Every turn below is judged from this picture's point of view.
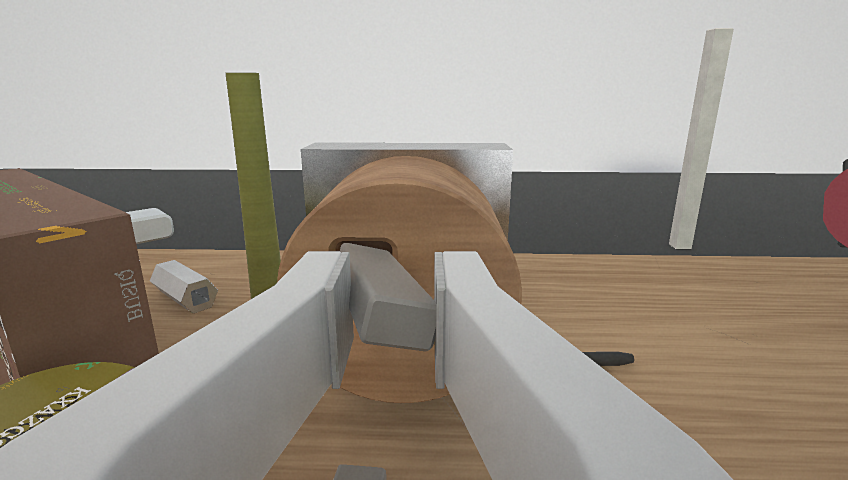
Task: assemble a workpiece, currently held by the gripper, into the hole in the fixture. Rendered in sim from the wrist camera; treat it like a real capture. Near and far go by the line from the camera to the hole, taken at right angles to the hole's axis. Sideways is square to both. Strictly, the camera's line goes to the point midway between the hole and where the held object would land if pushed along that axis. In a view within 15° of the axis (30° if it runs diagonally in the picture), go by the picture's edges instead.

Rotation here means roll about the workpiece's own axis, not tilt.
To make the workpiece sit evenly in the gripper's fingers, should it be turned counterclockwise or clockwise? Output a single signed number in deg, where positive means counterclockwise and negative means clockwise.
15
